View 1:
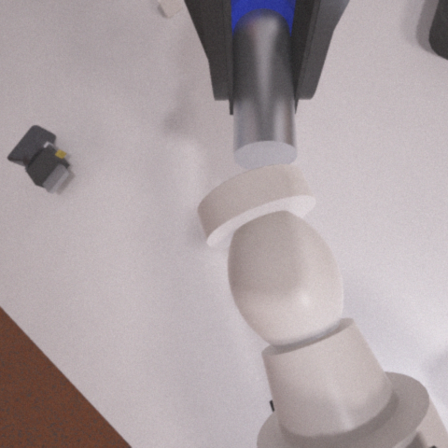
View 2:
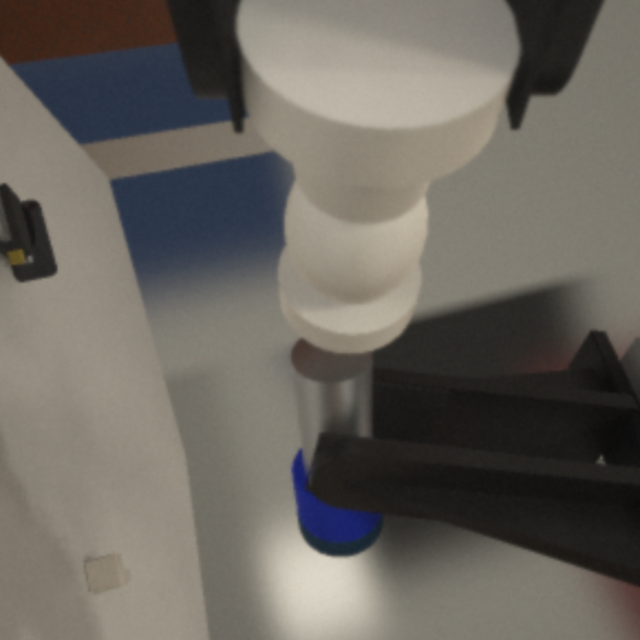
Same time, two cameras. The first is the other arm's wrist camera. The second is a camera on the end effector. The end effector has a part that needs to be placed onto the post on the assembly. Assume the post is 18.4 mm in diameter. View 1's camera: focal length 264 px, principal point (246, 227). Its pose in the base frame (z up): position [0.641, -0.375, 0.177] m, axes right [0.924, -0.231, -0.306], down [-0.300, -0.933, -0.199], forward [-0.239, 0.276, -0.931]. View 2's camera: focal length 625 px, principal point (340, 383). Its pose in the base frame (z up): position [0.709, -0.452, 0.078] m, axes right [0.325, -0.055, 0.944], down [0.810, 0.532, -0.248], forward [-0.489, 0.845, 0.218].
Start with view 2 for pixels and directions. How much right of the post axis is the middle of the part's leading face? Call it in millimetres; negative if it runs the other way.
4
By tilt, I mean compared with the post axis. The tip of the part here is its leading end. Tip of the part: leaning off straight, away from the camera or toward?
Away
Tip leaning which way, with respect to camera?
Away from the camera.
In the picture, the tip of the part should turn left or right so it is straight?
right
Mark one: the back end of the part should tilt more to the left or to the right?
left
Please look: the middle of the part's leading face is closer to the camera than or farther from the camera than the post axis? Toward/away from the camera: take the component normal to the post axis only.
Farther
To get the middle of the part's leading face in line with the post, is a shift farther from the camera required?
No
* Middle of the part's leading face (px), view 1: (250, 196)
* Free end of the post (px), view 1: (265, 157)
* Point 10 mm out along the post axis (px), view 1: (266, 190)
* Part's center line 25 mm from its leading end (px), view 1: (287, 287)
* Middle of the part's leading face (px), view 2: (347, 294)
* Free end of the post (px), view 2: (331, 354)
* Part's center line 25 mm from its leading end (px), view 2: (356, 217)
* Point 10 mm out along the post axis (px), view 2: (329, 320)
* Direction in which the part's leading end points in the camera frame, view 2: [-0.06, 0.43, 0.90]
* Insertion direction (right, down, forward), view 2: [0.03, 0.70, 0.71]
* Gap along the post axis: 13 mm
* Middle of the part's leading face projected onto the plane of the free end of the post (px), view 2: (348, 339)
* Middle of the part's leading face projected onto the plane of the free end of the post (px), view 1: (249, 150)
